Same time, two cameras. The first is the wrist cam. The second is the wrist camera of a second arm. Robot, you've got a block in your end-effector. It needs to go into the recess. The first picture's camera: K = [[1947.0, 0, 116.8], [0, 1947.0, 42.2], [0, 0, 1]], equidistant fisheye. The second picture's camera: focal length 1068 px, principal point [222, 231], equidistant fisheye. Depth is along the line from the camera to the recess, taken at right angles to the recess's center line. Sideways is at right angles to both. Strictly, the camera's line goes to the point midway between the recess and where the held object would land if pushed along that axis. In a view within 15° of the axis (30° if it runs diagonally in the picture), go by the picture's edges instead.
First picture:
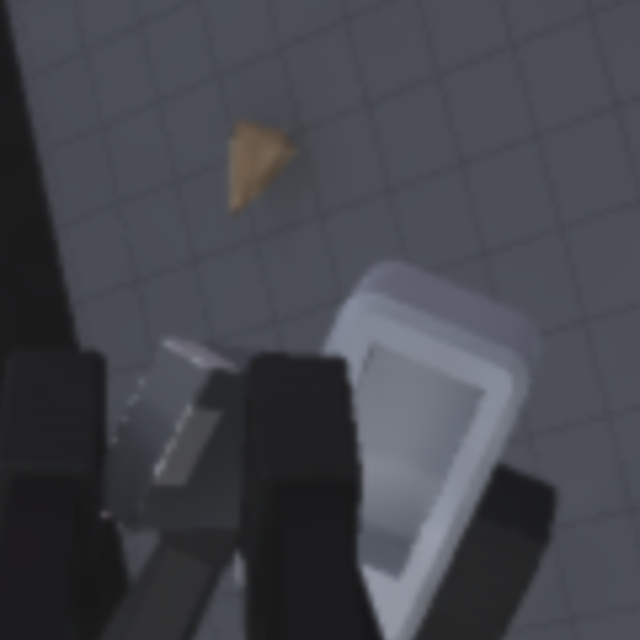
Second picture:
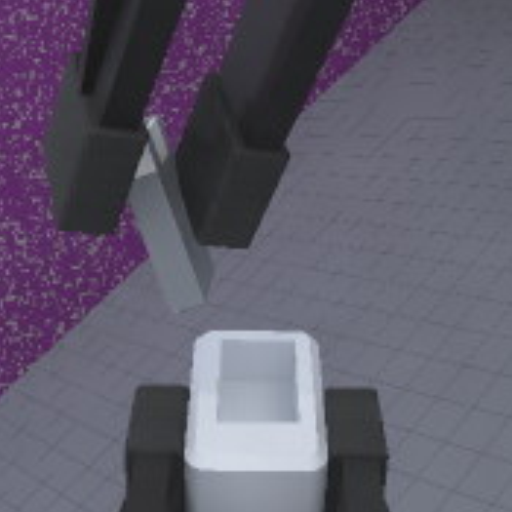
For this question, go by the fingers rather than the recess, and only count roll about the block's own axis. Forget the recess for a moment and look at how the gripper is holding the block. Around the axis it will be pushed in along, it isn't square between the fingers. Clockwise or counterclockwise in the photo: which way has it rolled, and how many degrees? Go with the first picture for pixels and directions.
clockwise, 28 degrees
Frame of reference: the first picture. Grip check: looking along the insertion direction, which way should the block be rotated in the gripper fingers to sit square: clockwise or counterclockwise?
Counterclockwise
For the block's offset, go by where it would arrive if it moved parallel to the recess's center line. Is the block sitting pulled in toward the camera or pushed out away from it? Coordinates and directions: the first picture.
Pulled in toward the camera, 2.0 mm.
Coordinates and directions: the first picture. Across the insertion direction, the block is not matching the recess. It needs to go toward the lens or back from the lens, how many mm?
Back from the lens, 2.0 mm.
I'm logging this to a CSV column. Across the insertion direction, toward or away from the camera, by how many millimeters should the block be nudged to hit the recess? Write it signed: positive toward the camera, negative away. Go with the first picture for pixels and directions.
-2.0
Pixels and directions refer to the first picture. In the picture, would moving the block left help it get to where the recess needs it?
No
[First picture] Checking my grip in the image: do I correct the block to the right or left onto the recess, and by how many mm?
Right, 10.0 mm
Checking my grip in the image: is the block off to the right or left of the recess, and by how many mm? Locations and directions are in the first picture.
Left, 10.0 mm
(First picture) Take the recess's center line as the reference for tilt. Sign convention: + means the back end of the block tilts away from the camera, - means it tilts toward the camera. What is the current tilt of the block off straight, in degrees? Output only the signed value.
-9
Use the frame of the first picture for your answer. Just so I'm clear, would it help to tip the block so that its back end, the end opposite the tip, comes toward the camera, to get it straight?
No
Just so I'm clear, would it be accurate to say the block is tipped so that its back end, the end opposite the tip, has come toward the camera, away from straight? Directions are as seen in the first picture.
Yes
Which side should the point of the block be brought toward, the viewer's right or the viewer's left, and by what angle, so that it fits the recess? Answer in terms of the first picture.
The viewer's left, 20°
